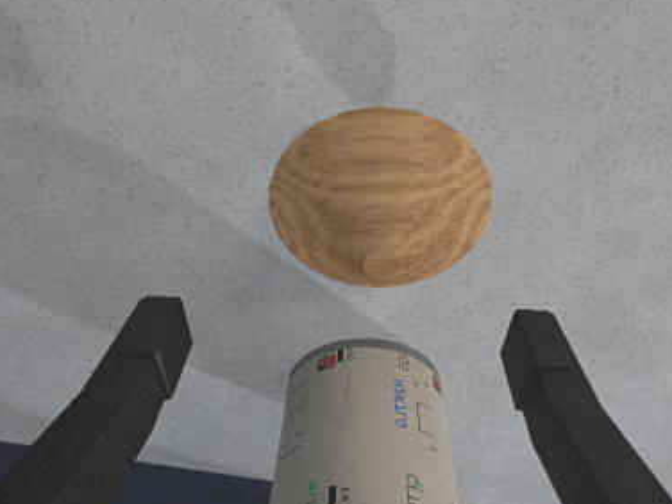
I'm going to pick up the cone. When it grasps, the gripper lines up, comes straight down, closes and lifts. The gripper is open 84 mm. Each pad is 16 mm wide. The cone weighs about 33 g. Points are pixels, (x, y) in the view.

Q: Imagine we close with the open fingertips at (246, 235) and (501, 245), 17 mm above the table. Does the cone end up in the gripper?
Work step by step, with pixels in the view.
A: Way in: clear.
The fingers overlap it by 12 mm from their tips.
They meet a corner or a slope.
That's too steep for friction to hold.
Answer: No
